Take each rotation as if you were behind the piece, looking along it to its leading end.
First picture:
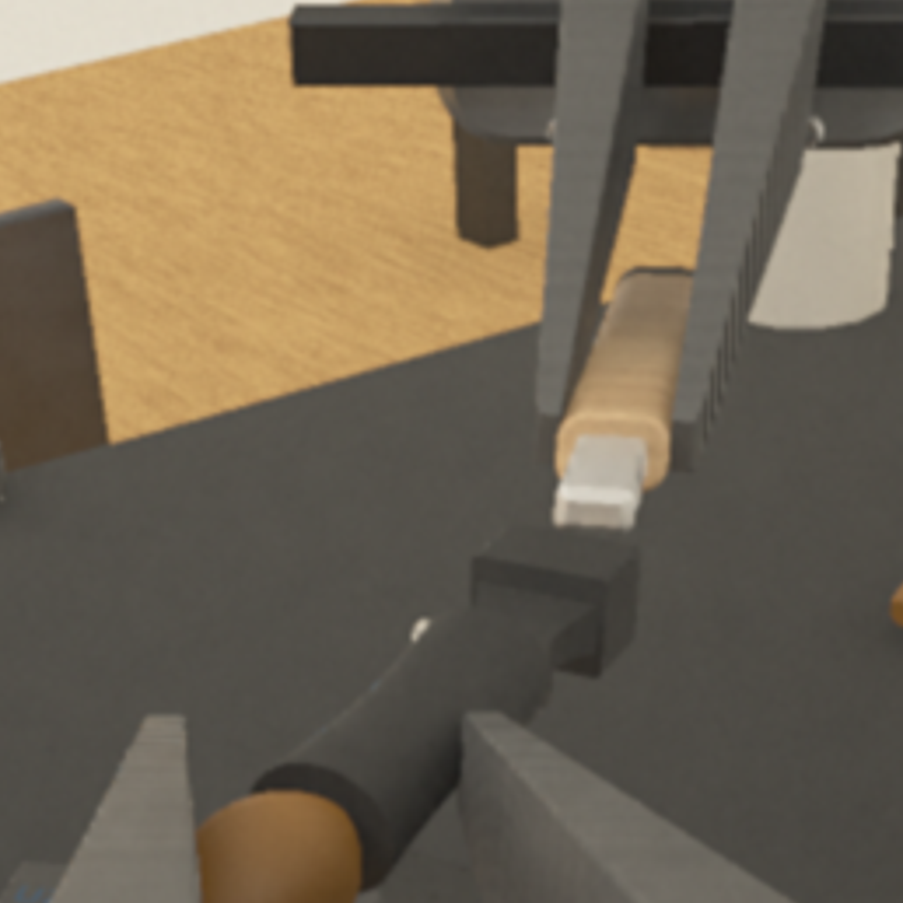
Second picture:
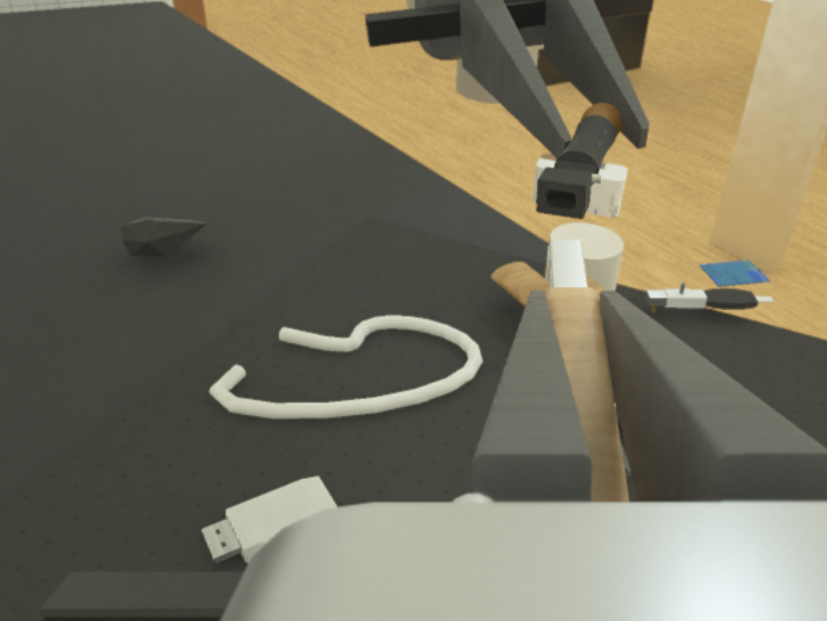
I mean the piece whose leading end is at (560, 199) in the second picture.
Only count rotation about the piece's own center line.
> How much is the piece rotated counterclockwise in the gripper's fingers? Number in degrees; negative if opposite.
4

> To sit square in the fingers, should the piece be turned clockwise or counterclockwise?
Clockwise
